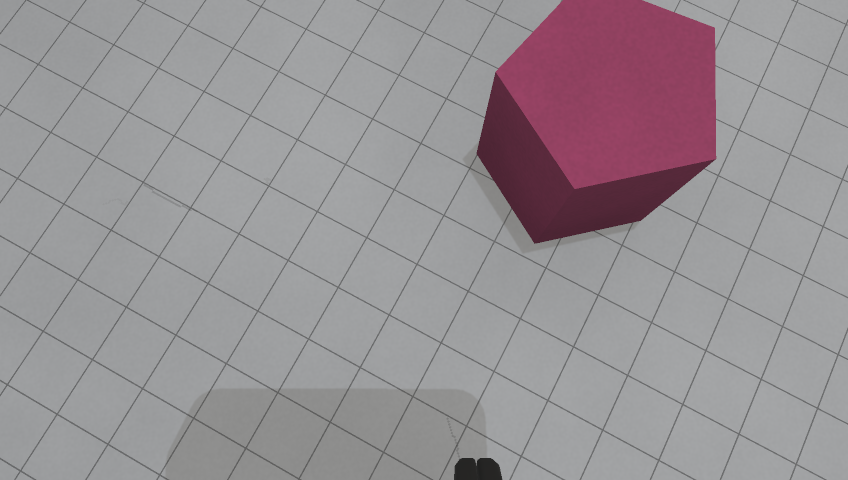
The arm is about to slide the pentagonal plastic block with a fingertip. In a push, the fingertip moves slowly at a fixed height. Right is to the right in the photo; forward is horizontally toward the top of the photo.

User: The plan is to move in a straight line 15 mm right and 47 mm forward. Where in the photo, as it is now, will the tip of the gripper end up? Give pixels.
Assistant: [551, 208]

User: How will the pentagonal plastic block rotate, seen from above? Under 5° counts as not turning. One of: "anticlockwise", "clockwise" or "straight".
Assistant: straight

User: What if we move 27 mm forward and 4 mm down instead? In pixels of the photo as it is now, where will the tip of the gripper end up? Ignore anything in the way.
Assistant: [471, 316]

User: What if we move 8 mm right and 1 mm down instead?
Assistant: [519, 468]
